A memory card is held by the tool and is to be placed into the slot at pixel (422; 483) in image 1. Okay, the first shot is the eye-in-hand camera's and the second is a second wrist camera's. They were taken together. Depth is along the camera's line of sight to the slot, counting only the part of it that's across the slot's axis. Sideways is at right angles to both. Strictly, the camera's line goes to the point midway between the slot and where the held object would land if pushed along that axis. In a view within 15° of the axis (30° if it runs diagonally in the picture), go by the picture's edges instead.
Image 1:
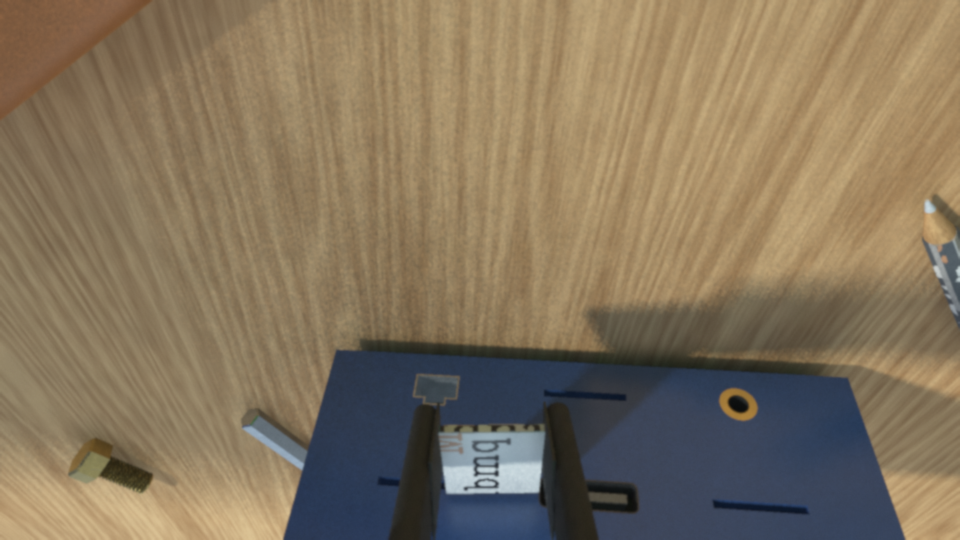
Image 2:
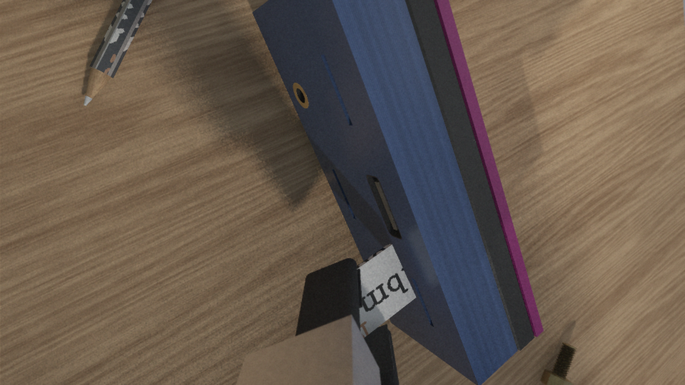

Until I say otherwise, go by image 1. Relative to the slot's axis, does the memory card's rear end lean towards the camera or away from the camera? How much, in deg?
0°
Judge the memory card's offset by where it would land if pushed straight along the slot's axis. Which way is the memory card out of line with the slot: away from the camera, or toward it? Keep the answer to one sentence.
It is out of line toward the camera.
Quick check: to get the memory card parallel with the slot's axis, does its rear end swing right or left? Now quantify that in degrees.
0°
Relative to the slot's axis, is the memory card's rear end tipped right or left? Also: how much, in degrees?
0°
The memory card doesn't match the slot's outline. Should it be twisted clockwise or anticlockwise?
clockwise
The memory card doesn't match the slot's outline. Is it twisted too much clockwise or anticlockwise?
anticlockwise
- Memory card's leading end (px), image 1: (492, 489)
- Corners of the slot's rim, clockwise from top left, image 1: (378, 476), (467, 482), (466, 491), (377, 485)
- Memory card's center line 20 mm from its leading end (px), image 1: (492, 453)
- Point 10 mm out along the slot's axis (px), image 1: (419, 466)
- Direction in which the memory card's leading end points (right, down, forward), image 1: [0.02, 0.68, 0.73]
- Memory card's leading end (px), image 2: (403, 270)
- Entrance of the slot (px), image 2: (422, 302)
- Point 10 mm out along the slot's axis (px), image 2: (403, 317)
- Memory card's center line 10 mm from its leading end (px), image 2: (382, 285)
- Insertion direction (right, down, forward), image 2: [0.80, -0.49, 0.35]
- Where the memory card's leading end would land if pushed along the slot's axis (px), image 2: (410, 265)
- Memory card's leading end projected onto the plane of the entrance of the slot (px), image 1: (492, 495)
